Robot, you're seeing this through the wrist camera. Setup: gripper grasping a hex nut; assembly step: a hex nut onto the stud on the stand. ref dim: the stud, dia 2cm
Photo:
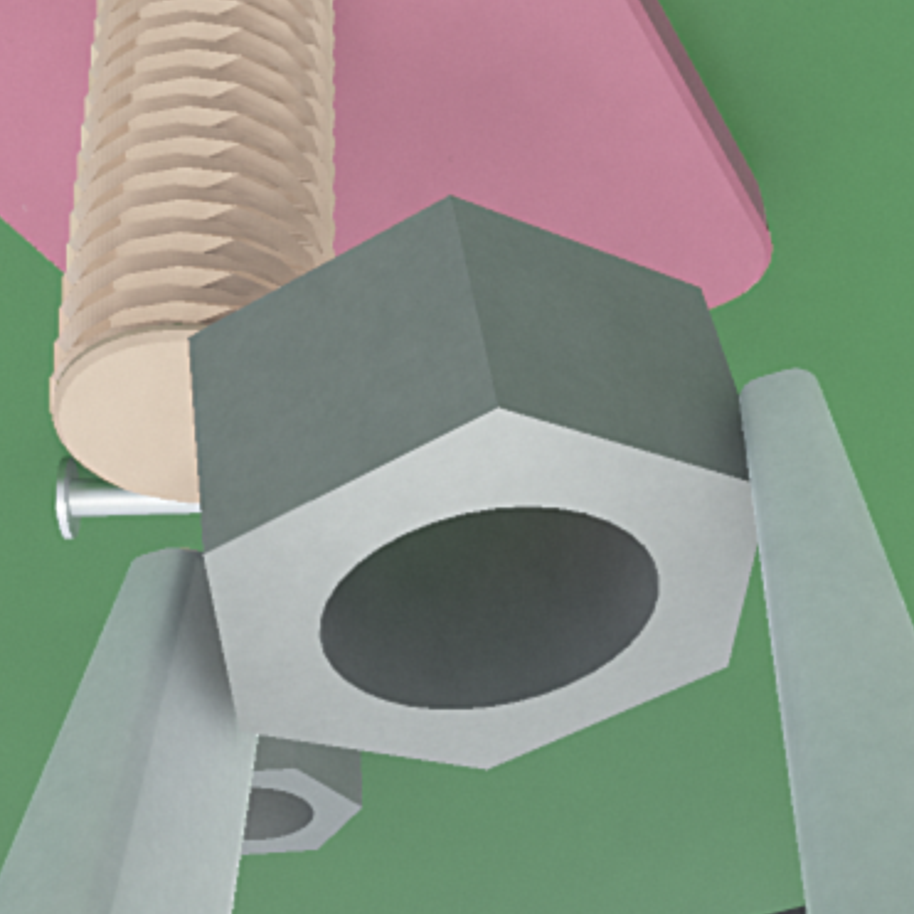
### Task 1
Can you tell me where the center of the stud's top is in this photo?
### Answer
x=193, y=428
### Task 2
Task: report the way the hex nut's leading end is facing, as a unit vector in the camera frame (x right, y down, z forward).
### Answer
[-0.18, -0.79, 0.59]
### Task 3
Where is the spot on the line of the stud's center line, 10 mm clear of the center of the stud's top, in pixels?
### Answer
x=186, y=545
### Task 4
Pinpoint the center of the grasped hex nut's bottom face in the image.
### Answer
x=450, y=409
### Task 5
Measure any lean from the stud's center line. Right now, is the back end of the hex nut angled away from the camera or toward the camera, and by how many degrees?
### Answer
Toward the camera, 4 degrees
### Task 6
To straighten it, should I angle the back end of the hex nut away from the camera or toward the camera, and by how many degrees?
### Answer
Away from the camera, 4 degrees
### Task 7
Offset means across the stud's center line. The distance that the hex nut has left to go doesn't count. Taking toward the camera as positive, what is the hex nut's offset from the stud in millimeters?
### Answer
7.4 mm
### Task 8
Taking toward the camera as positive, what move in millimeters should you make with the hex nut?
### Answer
-7.4 mm
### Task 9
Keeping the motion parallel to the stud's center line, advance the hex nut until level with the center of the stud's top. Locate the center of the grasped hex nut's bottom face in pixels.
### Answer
x=447, y=363
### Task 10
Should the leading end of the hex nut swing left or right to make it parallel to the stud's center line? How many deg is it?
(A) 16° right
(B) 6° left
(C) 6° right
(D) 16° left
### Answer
C
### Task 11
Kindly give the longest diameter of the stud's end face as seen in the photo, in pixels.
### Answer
264
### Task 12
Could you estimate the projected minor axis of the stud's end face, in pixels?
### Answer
161
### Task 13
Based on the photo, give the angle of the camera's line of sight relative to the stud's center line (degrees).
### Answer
52
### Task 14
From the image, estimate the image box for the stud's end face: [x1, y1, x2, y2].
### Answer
[59, 342, 323, 503]
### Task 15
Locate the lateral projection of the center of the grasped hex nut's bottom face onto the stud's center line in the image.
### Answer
x=190, y=474
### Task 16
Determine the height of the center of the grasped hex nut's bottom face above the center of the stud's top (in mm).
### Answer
4.1
